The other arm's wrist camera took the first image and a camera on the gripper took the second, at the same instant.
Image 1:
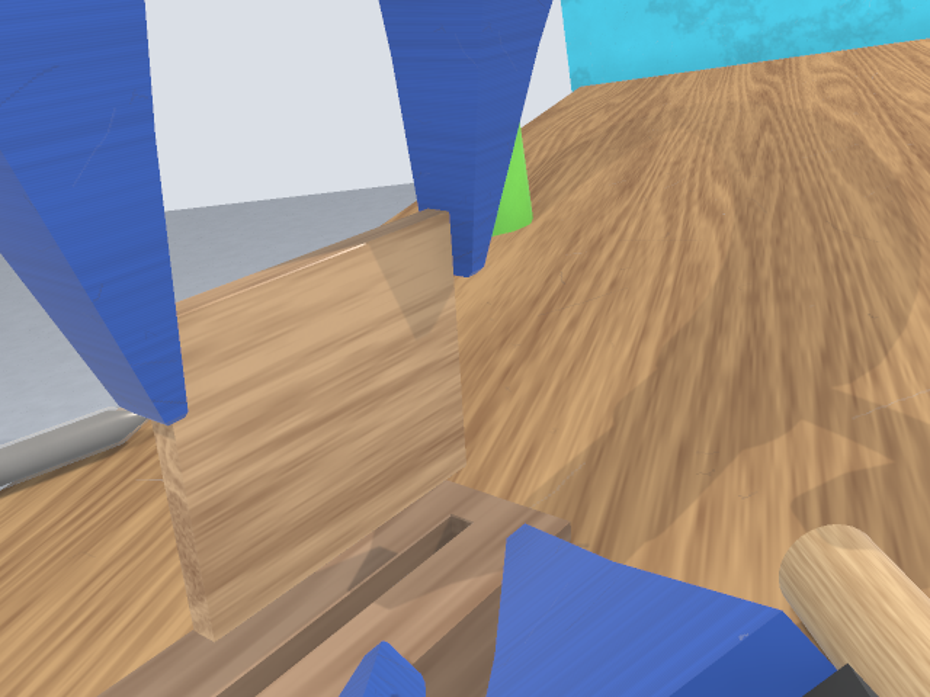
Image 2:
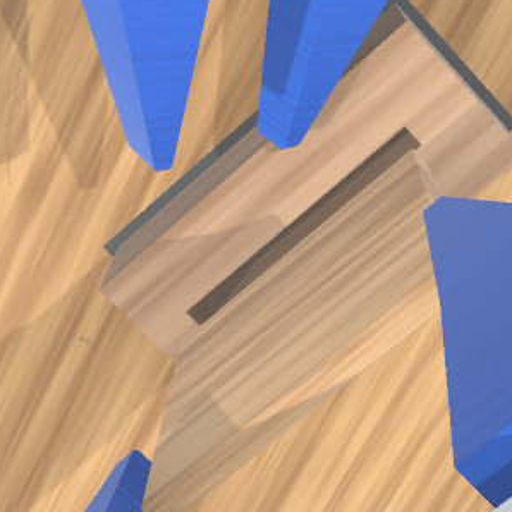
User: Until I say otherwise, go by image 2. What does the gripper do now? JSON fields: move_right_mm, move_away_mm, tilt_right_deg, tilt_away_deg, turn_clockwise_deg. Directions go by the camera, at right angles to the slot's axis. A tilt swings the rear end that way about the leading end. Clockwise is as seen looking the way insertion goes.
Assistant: {"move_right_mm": 0.1, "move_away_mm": 0.1, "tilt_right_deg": 1, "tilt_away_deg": 0, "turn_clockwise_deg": 0}
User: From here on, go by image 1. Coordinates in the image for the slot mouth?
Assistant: (354, 601)
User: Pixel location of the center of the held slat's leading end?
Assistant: (347, 538)
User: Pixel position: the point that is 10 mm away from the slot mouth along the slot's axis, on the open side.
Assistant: (348, 552)
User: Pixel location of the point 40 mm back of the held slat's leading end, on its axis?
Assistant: (319, 314)
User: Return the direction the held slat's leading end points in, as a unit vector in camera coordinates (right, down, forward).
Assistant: [0.06, 0.92, 0.38]
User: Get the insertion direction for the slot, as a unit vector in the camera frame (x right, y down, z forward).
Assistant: [0.07, 0.92, 0.39]
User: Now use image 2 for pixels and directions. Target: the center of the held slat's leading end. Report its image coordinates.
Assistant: (301, 256)
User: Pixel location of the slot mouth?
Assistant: (301, 231)
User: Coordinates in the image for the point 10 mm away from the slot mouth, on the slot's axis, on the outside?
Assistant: (301, 251)
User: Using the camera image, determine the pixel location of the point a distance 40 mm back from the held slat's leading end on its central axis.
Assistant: (300, 368)
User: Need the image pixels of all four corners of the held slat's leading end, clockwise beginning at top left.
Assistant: (180, 341), (411, 148), (428, 166), (197, 357)
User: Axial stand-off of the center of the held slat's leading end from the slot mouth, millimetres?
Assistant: 13 mm
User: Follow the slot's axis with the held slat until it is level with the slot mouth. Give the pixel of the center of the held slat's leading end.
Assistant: (300, 230)
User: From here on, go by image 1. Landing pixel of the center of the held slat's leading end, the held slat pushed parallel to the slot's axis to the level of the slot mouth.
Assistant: (355, 601)
